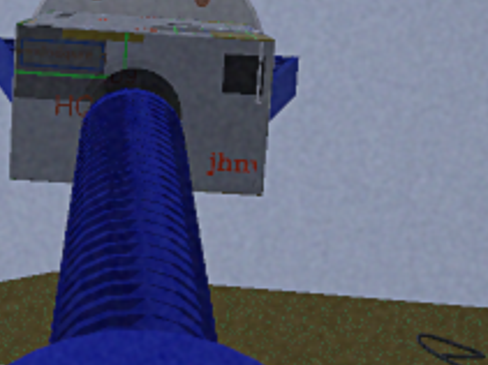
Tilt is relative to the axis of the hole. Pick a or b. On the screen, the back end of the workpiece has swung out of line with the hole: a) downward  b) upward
a
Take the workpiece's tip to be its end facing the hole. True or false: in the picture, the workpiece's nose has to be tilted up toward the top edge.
False
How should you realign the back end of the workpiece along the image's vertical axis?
Tilt it up
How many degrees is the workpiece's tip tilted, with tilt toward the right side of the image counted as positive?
-2°
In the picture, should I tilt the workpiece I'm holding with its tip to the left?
No
